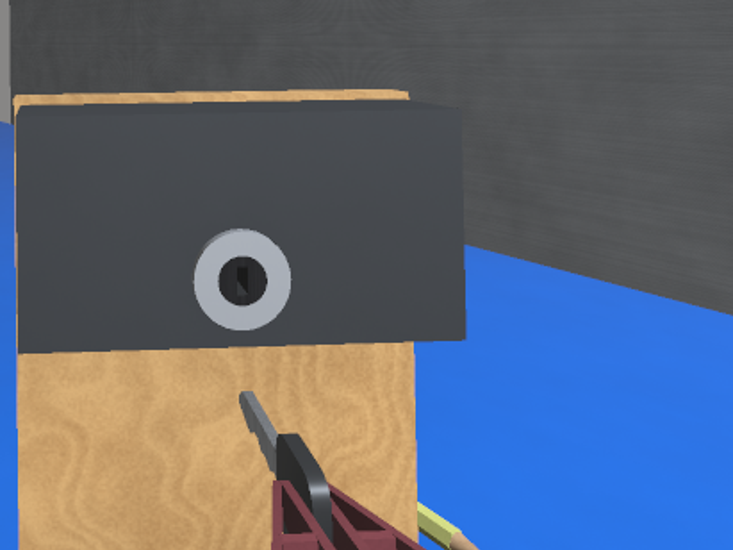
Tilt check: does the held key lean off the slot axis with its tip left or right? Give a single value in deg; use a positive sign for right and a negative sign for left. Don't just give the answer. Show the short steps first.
Tip at [244, 398]
30 mm back along its center line: [287, 476]
If it were straight, that would be at [285, 476]
The difference has a component of 1.4 px right
At about 4.91 px/mm, that's 1.4 / 4.91 = 0.3 mm
Its back end leans asin(0.3 / 30) = 1° that way, so its tip points left
So: -1

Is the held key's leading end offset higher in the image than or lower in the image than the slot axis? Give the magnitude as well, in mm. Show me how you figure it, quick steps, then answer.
Tip at [244, 398], slot at [242, 281]
Gap along the axis ≈ 7.6 mm
Pushed straight in, it lands at [235, 383]
Its miss has a component of 101.9 px down in the image
Scale that way ≈ 3.94 px/mm
Offset = 101.9 / 3.94 = 25.9 mm
So: Lower, 25.9 mm
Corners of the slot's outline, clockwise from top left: [236, 267], [247, 266], [248, 294], [237, 295]
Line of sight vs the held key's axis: 31 deg
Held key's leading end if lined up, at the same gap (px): [251, 292]
